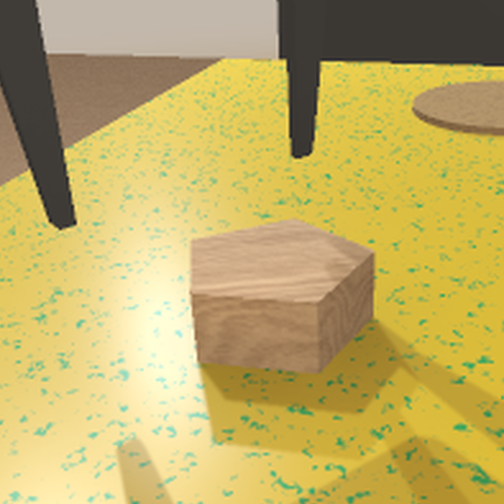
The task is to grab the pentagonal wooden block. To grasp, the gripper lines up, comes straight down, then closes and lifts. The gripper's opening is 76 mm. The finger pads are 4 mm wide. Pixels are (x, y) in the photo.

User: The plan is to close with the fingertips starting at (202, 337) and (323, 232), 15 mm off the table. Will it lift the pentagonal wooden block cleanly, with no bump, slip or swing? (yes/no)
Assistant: yes
